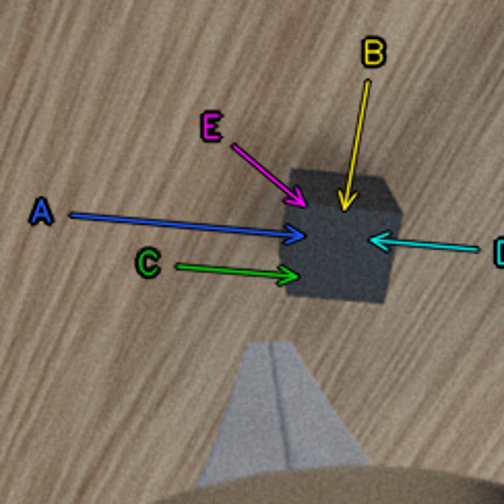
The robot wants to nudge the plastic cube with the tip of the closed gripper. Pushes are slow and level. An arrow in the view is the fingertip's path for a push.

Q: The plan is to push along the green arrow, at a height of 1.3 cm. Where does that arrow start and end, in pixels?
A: From (177, 266) to (296, 276)

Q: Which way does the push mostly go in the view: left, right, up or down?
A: right

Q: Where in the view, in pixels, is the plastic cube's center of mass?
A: (336, 234)

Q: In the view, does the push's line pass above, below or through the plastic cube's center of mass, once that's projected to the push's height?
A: Below it

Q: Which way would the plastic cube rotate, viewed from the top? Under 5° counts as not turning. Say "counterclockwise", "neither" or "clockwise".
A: counterclockwise
